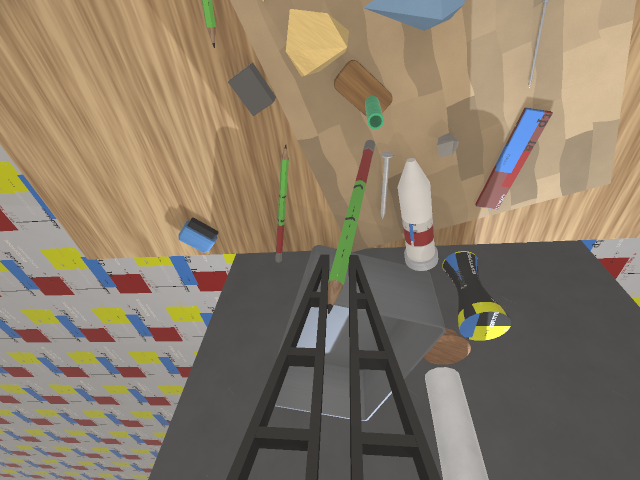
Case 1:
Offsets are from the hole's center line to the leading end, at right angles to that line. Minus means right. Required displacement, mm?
-6 mm
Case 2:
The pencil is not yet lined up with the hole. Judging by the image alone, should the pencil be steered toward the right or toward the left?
Toward the right
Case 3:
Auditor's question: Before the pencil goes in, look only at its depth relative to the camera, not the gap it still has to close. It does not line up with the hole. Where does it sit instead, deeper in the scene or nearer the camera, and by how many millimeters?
Deeper in the scene, 11 mm
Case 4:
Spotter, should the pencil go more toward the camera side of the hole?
Yes
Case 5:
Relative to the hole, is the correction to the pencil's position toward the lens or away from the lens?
Toward the lens
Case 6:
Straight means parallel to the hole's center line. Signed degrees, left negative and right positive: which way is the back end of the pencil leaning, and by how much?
-9°
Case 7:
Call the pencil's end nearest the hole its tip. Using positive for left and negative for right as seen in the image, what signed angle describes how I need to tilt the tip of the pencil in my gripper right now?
9°
